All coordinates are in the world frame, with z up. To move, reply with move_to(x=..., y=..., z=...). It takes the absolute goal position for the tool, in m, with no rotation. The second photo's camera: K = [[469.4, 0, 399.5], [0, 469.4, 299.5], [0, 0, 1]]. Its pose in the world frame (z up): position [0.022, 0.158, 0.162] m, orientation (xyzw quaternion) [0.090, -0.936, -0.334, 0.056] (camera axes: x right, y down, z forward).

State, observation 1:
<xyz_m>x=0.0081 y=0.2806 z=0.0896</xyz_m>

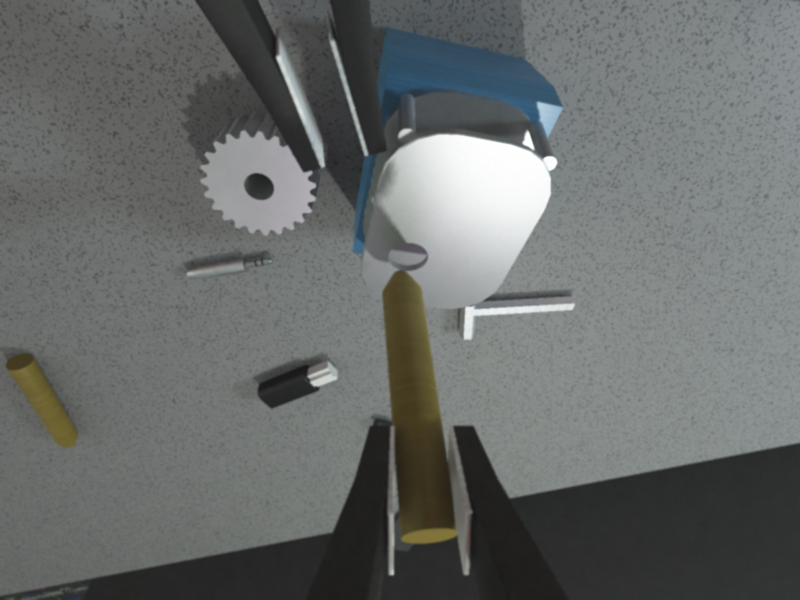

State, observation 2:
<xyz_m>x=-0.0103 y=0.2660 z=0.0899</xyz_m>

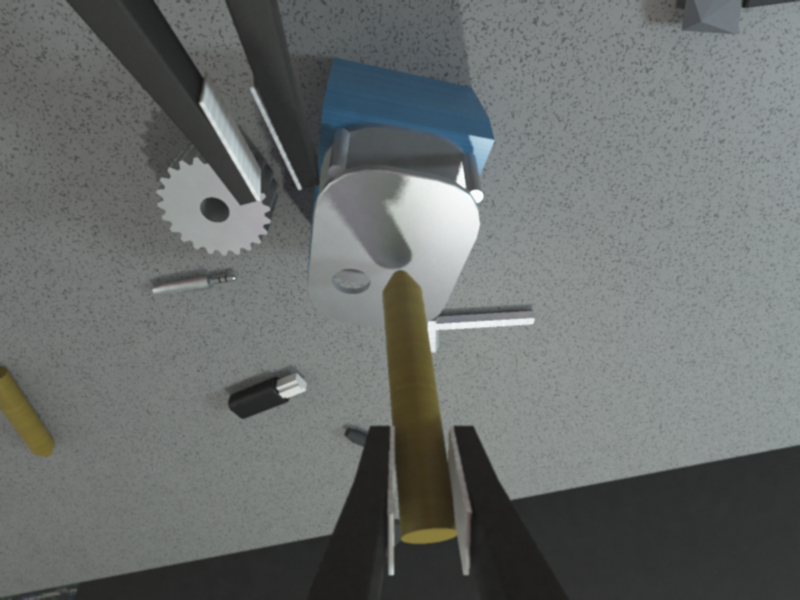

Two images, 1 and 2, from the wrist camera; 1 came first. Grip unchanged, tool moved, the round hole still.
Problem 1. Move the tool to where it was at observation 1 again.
move_to(x=0.0081, y=0.2806, z=0.0896)

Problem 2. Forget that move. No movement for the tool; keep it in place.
move_to(x=-0.0103, y=0.2660, z=0.0899)
